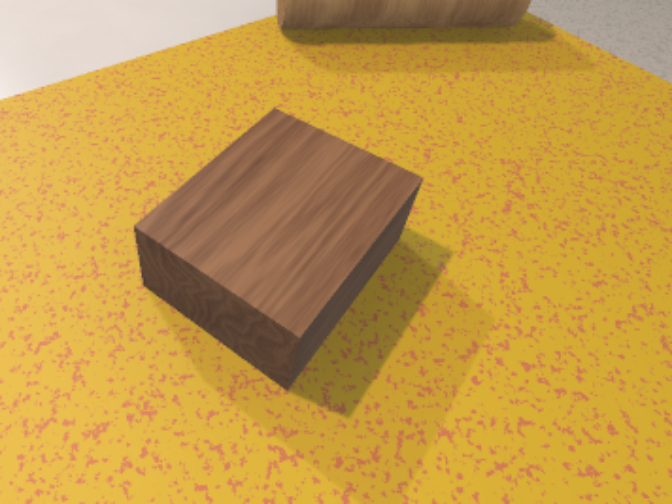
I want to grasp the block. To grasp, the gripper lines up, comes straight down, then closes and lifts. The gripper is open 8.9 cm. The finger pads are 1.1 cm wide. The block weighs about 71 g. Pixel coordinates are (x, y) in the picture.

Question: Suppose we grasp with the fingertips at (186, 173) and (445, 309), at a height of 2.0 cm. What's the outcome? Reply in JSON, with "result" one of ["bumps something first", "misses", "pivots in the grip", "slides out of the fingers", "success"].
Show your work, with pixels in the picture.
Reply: Way in: clear.
The fingers overlap it by 0.9 cm from their tips.
Width at the pads: 5.5 cm
Once gripped, the pads press on it head-on.
Weight: about 71 g
Center of mass: (280, 232), 0.1 cm horizontally from the middle of where it's gripped
The pads can hold that.
Answer: {"result": "success"}
